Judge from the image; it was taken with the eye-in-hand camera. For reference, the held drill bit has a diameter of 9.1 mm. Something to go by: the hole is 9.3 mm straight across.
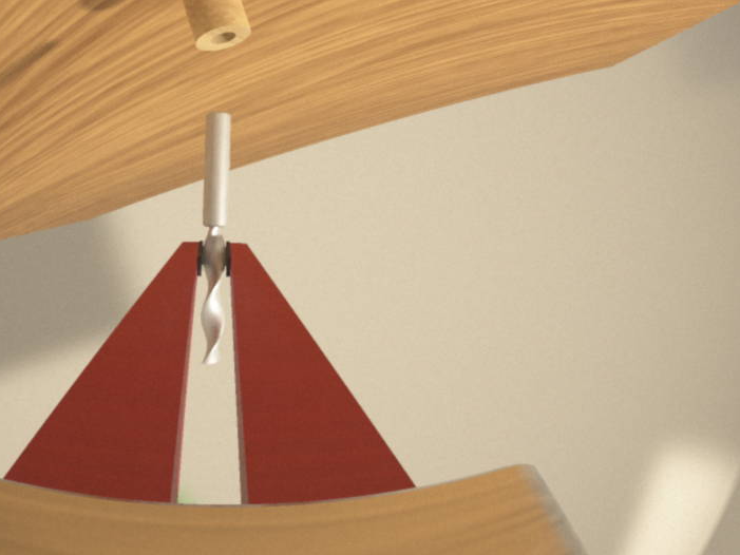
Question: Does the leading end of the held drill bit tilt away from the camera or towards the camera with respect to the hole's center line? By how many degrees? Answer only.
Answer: 2° away

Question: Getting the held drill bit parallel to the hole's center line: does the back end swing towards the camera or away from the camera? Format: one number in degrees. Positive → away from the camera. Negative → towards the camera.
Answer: 2

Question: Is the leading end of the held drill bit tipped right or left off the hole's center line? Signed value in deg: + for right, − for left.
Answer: 17

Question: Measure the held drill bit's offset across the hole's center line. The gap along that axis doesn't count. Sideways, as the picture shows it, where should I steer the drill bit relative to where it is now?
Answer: Further right

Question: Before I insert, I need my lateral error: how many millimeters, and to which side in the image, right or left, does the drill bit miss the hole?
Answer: 9.4 mm, left

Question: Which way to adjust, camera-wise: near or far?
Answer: Near.

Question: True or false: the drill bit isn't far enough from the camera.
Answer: False

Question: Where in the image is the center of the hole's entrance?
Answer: (223, 38)

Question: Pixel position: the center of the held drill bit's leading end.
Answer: (218, 113)

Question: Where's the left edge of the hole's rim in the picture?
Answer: (210, 41)

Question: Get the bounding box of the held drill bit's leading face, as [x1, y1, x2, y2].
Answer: [208, 110, 228, 115]

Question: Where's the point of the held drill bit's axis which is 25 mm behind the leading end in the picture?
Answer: (216, 181)

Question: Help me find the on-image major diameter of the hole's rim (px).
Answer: 26

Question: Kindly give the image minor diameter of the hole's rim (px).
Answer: 10

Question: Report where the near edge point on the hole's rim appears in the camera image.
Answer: (222, 33)

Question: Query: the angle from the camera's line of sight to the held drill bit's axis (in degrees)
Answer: 77

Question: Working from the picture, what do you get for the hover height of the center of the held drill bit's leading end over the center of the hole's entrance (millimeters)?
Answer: 24.4

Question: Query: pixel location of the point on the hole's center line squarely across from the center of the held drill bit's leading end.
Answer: (242, 100)

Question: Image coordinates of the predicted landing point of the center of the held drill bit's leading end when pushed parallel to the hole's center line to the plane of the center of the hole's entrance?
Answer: (201, 54)
